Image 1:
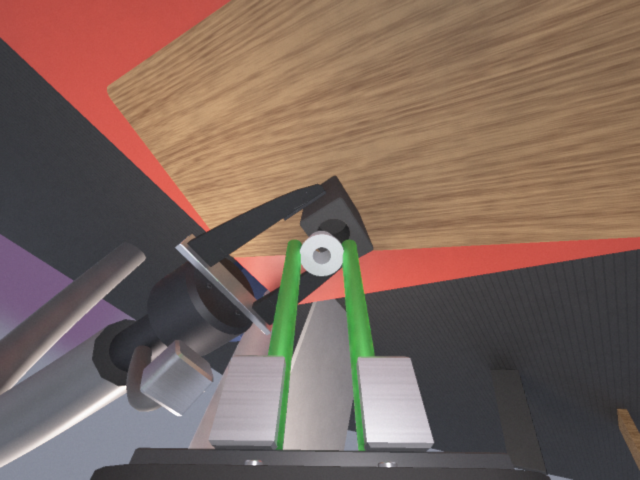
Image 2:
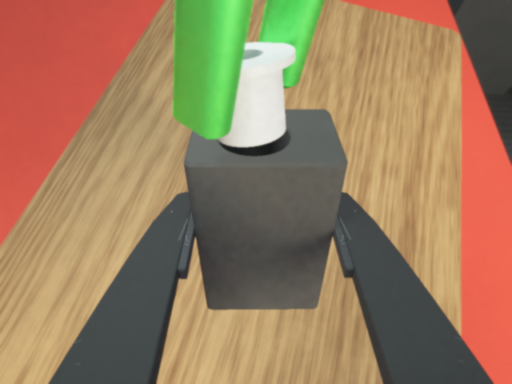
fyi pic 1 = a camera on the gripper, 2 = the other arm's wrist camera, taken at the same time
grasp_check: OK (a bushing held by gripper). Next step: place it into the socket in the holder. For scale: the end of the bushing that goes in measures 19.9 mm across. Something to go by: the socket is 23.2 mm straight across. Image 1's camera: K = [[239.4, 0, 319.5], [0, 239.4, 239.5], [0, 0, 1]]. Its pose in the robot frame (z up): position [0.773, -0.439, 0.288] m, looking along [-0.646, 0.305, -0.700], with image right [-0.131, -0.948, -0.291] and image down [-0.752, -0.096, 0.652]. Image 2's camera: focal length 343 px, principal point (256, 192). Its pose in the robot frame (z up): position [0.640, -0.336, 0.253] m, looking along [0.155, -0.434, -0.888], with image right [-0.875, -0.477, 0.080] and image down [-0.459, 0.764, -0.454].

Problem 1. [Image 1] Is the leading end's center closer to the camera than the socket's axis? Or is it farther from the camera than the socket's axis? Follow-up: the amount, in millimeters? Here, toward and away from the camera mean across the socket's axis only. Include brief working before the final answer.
Image 1: leading end at (321, 244), socket at (333, 234)
Image 2: leading end at (250, 130), socket at (254, 134)
Let g be the gap along the axis, d the offset away from image 1's camera, and s the offset to the right in image 1
s ≈ -8.9 mm
In image 1 it looks 6.2 mm out along the axis: 0.42 g + 0.9 d + 0.06 s = 6.2
In image 2 it looks 1.2 mm out along the axis: 0.86 g - 0.26 d + 0.44 s = 1.2
Solving: g = 7.2 mm, d = 4.1 mm
Answer: farther, 4.1 mm
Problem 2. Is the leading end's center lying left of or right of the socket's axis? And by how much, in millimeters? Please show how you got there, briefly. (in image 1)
Leading end at (321, 244), socket at (333, 234)
Gap along the axis ≈ 7.1 mm
Pushed straight in, it lands at (321, 240)
Its miss has a component of 12.5 px left
Scale that way ≈ 1.41 px/mm
Offset = 12.5 / 1.41 = 8.9 mm
Answer: left, 8.9 mm
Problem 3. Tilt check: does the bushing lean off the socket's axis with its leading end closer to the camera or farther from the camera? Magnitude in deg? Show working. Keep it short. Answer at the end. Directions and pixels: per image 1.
If it were straight, the bushing would be seen about 27° from end-on
It's seen about 19° from end-on
Its rear end leans 27 - 19 = 8° closer to the camera, so its leading end points farther from the camera
Answer: farther, 8°
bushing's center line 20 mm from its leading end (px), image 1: (321, 255)
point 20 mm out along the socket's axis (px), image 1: (334, 247)
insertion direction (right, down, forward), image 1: [0.01, -0.44, 0.90]
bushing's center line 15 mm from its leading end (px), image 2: (244, 77)
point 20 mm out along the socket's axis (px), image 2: (254, 72)
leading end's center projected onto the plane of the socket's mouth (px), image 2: (251, 151)
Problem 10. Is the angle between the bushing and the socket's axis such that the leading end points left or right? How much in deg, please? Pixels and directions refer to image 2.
right, 6°
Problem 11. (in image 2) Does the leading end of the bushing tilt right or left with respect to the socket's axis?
right
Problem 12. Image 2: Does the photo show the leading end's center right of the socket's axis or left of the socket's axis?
left
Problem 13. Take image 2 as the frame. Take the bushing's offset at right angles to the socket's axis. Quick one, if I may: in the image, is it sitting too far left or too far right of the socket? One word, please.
left
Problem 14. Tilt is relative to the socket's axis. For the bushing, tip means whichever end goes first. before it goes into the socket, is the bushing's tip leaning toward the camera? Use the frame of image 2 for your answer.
yes
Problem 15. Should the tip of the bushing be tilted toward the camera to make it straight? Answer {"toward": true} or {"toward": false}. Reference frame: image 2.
{"toward": false}
